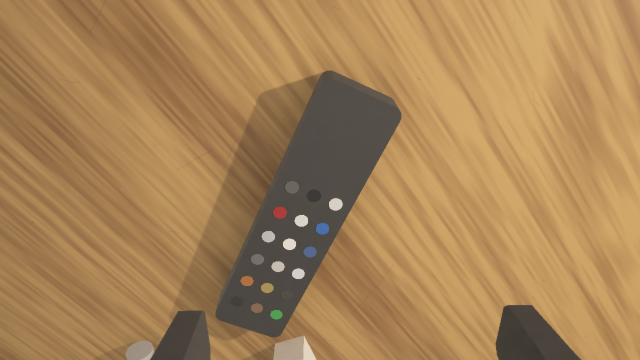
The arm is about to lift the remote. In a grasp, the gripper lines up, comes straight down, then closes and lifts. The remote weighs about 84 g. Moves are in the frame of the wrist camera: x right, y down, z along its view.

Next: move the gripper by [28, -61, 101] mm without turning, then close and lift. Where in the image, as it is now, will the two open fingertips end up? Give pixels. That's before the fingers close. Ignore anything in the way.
[316, 138] and [476, 136]

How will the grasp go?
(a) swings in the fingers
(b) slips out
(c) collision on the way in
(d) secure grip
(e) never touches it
c

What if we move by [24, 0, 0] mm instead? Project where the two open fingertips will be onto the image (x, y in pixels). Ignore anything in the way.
[296, 330] and [587, 325]

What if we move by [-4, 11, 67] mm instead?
[238, 303] and [427, 299]
